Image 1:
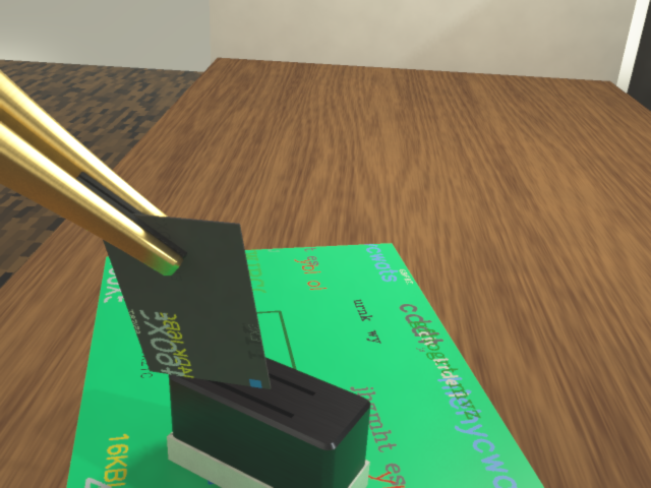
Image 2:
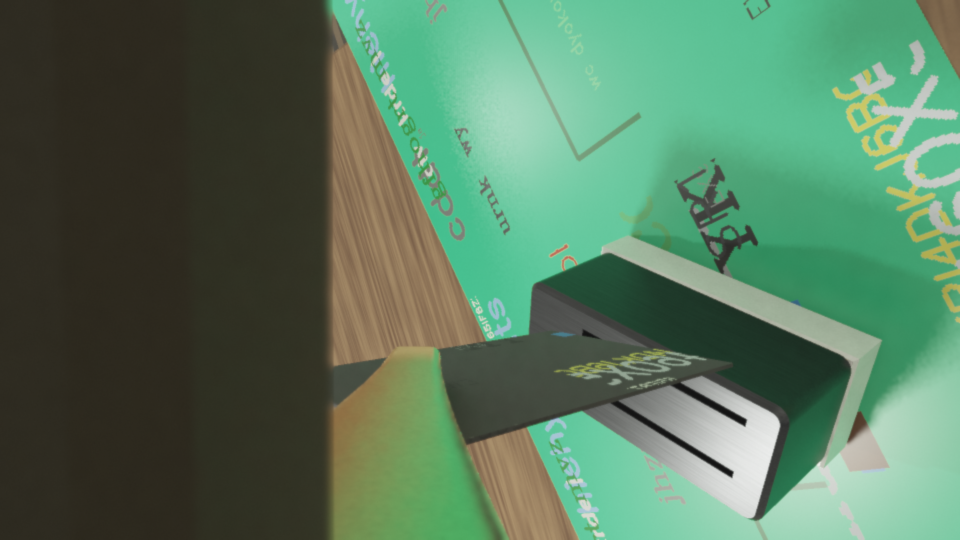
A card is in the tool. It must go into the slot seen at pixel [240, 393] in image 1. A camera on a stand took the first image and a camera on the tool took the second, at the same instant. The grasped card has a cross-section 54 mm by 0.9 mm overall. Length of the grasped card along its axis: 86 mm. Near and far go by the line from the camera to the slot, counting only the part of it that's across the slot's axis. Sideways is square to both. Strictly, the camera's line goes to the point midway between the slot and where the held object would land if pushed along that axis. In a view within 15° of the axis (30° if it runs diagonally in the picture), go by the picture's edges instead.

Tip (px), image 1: (209, 379)
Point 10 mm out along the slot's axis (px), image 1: (240, 375)
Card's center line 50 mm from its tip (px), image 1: (185, 293)
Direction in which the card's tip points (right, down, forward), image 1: [0.07, 0.77, 0.64]
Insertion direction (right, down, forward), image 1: [-0.05, 0.89, 0.45]
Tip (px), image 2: (632, 346)
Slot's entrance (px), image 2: (656, 373)
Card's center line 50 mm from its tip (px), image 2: (492, 376)
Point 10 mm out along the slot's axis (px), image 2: (635, 387)
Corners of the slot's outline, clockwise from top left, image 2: (582, 328), (747, 419), (745, 427), (581, 336)
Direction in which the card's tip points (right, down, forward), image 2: [0.73, -0.05, 0.69]
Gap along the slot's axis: 18.0 mm
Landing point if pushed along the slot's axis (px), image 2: (674, 323)
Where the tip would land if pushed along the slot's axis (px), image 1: (210, 413)

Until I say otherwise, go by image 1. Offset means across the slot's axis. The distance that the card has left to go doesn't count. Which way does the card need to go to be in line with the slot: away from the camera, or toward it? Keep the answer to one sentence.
It needs to go away from the camera.

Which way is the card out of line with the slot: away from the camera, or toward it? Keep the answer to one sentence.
It is out of line toward the camera.

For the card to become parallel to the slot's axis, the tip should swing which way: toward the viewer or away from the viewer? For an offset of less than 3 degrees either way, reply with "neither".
Toward

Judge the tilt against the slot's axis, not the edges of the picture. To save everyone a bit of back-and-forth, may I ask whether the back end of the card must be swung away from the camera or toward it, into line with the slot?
Away

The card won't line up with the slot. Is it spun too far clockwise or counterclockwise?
It's spun 17° too far counterclockwise.

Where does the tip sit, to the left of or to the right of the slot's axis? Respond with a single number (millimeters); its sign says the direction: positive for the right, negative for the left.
-13.3

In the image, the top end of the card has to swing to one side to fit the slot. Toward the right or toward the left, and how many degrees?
Toward the right, 8°

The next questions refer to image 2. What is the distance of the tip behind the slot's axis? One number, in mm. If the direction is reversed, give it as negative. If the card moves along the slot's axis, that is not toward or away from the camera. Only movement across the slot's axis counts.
-15.7

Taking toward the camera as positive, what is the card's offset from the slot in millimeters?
15.7 mm

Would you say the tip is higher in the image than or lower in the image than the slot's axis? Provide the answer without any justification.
Higher

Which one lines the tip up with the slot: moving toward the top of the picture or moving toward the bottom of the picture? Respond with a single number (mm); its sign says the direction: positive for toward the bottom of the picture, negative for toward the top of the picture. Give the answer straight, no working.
9.3
